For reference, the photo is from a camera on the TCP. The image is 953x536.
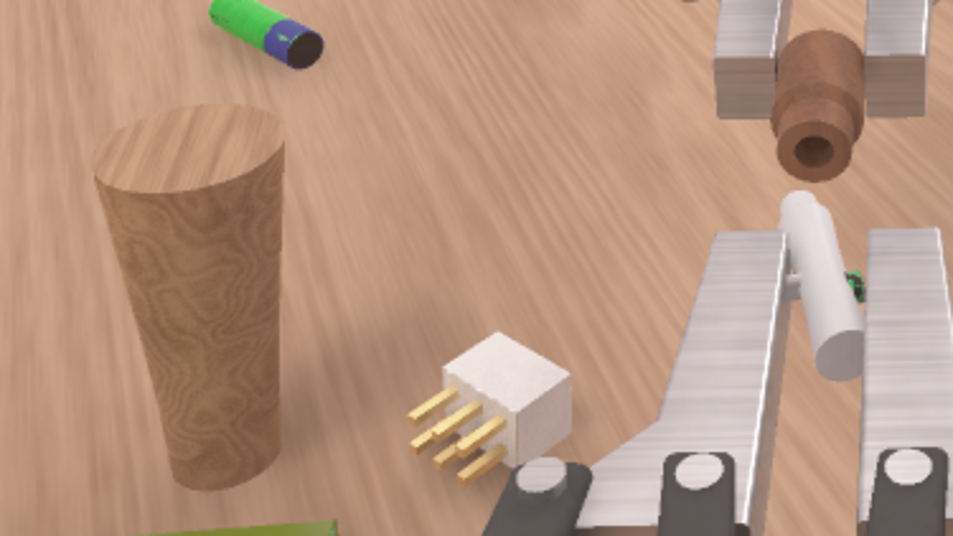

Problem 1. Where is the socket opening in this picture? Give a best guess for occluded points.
[814, 152]
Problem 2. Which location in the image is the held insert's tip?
[798, 205]
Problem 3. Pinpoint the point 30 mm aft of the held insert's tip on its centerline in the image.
[846, 355]
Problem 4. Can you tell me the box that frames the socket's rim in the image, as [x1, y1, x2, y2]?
[794, 135, 834, 168]
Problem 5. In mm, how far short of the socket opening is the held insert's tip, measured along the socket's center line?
12 mm
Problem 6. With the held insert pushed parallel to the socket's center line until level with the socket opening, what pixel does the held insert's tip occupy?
[803, 153]
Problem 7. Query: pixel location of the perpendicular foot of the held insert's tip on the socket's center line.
[809, 204]
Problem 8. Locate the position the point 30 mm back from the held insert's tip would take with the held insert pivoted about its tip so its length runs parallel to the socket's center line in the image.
[781, 371]
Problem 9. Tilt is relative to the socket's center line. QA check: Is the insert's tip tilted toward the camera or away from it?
The tip is tilted 4.2° away from the camera.
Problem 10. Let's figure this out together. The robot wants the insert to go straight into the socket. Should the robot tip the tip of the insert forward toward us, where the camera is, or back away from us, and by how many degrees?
Forward toward us, 4.2 degrees.
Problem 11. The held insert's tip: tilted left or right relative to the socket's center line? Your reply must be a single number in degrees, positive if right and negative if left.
-14.3
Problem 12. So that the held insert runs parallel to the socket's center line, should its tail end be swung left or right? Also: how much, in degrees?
left, 14.3°
